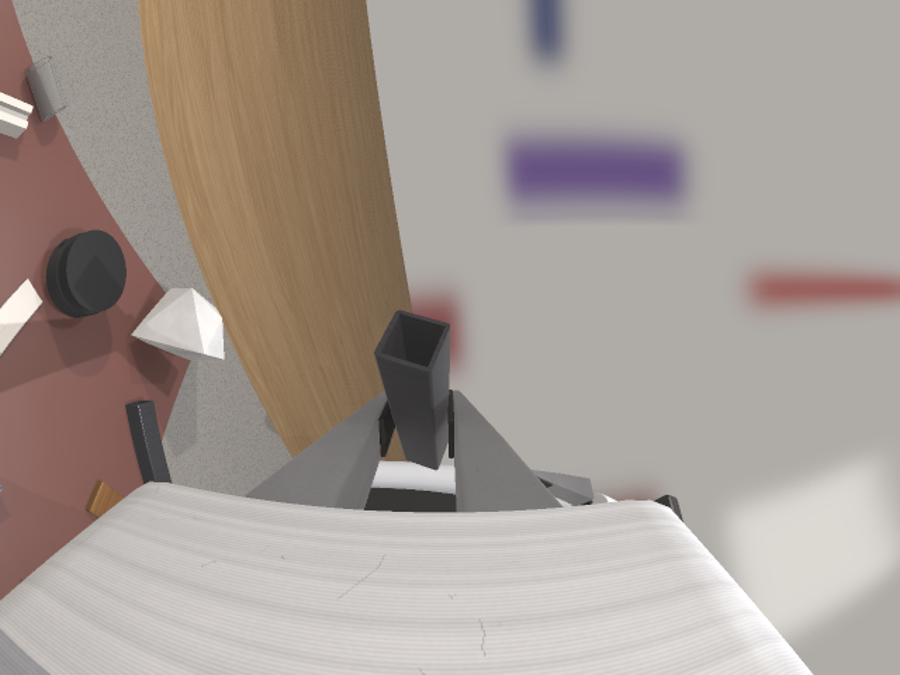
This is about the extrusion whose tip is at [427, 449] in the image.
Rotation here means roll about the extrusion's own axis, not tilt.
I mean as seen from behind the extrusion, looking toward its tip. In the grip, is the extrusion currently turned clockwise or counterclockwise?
Clockwise
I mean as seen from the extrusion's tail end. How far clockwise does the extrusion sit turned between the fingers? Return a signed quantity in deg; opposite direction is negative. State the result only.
+19.0
